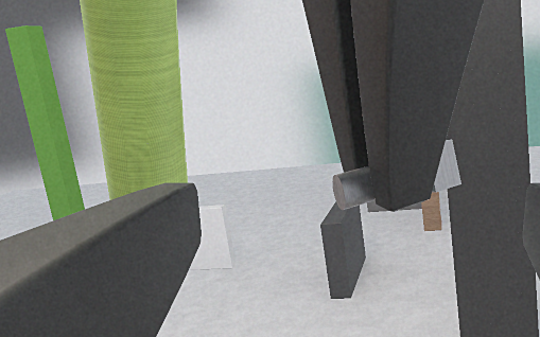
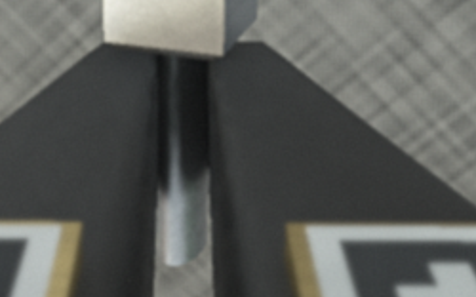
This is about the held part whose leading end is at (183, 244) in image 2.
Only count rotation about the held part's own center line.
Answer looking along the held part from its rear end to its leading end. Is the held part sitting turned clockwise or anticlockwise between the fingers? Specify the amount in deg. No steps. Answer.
19.5 degrees clockwise
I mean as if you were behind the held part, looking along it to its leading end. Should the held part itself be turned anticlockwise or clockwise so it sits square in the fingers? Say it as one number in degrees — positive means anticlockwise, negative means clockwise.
19.5
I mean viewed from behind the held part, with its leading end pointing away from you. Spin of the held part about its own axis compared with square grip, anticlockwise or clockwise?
Clockwise
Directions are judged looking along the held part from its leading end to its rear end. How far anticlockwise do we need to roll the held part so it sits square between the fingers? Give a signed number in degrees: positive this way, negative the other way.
-19.5
